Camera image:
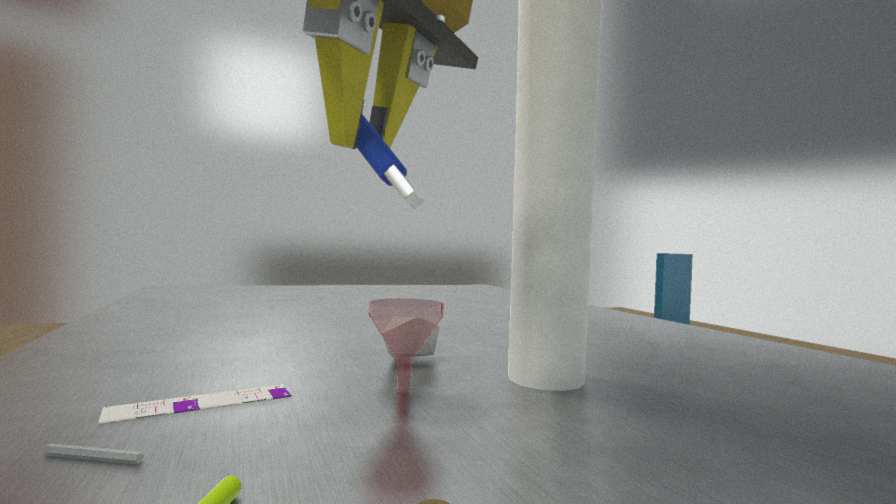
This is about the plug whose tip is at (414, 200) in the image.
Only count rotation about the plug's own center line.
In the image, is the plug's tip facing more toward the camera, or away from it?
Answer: toward
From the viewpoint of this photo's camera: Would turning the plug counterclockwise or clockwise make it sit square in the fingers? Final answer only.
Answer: counterclockwise
